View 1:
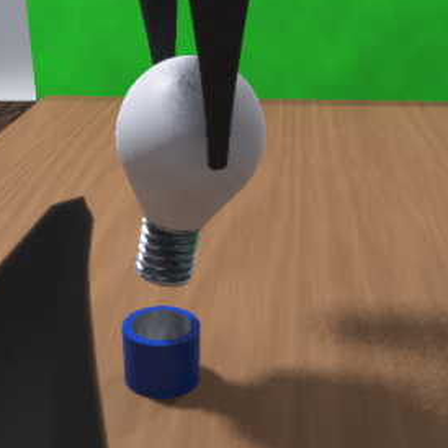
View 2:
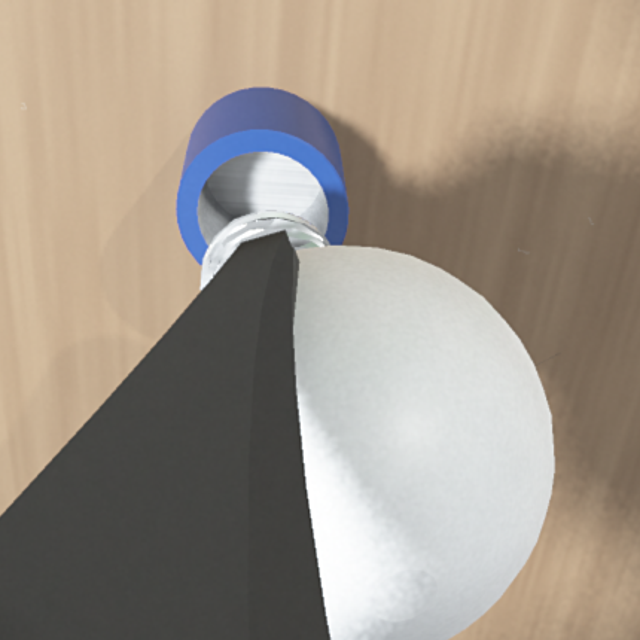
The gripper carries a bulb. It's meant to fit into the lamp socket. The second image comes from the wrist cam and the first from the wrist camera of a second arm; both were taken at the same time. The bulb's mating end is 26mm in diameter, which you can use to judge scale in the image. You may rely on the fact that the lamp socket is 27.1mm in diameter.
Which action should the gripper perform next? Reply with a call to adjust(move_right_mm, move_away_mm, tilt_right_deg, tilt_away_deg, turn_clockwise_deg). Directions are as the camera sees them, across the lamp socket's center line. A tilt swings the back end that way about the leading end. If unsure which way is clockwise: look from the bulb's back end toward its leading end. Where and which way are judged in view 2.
adjust(-1.1, -0.3, -11, 1, 0)
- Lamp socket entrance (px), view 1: (161, 324)
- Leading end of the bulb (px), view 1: (162, 273)
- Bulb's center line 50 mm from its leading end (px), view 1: (185, 160)
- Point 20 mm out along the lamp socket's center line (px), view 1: (160, 285)
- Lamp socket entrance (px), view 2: (263, 215)
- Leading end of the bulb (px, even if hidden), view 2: (267, 273)
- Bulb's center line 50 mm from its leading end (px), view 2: (329, 418)
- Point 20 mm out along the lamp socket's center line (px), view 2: (262, 257)
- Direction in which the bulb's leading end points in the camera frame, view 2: [-0.26, -0.57, 0.78]
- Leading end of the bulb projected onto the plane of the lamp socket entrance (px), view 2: (268, 217)
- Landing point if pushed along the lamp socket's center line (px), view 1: (163, 325)
